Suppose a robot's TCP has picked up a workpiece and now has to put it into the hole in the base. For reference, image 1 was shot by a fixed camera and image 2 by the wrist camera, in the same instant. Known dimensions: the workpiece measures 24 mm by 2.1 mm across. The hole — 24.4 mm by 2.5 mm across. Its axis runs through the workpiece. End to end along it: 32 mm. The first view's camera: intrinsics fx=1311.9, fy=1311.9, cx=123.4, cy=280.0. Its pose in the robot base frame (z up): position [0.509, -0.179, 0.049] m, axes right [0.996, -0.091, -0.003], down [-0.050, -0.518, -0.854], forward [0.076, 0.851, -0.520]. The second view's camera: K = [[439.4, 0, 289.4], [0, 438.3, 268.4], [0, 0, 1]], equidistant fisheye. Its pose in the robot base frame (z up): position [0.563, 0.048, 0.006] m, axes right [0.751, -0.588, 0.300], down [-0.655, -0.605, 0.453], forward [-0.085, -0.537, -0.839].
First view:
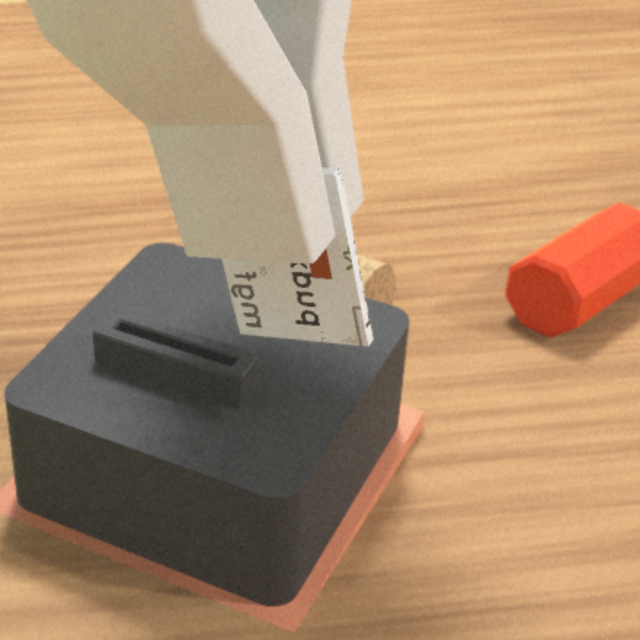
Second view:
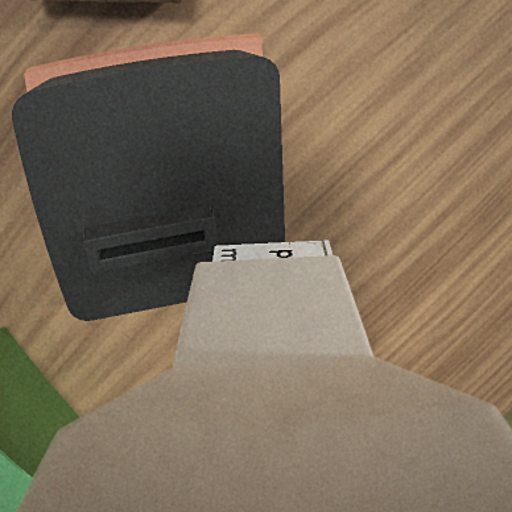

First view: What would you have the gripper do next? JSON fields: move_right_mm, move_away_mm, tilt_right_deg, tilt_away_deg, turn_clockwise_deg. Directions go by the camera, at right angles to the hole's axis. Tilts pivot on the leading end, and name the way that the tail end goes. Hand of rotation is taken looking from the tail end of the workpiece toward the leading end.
{"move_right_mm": -22.8, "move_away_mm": 10.9, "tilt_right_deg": 13, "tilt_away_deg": -5, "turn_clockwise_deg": 0}
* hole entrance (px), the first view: (174, 342)
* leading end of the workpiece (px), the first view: (305, 337)
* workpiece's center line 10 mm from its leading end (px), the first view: (294, 287)
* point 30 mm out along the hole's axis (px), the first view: (172, 201)
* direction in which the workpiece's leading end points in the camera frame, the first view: [0.25, 0.85, 0.46]
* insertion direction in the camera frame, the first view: [0.04, 0.82, 0.57]
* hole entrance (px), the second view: (151, 246)
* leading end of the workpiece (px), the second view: (272, 246)
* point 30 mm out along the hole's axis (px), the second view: (158, 330)
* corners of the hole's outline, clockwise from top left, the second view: (97, 251), (203, 231), (205, 241), (100, 260)
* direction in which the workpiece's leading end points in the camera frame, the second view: [-0.07, -0.55, 0.83]
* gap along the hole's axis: 0.0099 m
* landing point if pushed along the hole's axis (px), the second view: (260, 226)
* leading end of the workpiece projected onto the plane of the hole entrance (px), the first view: (302, 382)
